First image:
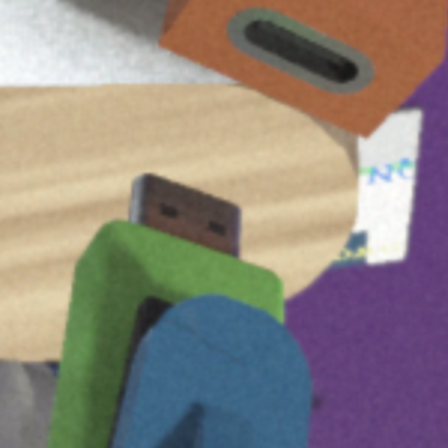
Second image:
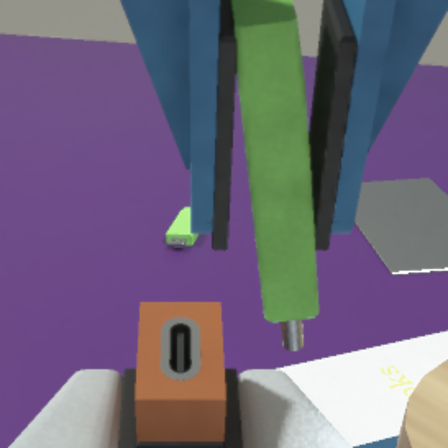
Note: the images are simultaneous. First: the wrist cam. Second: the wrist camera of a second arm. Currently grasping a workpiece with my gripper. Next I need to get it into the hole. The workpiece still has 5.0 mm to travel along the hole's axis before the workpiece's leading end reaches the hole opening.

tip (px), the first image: x=188, y=197
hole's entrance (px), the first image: x=302, y=52
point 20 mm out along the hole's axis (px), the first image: x=264, y=288
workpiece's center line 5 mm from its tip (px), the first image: x=183, y=248
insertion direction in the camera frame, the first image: [0.00, -0.80, 0.60]
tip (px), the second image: x=290, y=328
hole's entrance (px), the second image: x=180, y=347
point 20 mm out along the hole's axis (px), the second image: x=180, y=223
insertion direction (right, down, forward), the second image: [0.00, 0.79, 0.62]
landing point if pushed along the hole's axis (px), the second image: x=287, y=357
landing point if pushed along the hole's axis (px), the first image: x=199, y=144

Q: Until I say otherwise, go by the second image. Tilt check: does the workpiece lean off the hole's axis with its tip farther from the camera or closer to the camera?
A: closer

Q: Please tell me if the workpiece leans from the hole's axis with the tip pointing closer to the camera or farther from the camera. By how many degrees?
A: closer, 2°

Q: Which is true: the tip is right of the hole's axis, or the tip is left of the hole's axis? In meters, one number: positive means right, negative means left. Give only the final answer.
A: 0.0134

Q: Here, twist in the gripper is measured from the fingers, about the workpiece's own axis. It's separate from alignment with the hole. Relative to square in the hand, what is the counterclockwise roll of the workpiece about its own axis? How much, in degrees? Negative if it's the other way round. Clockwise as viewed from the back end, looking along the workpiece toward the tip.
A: 0
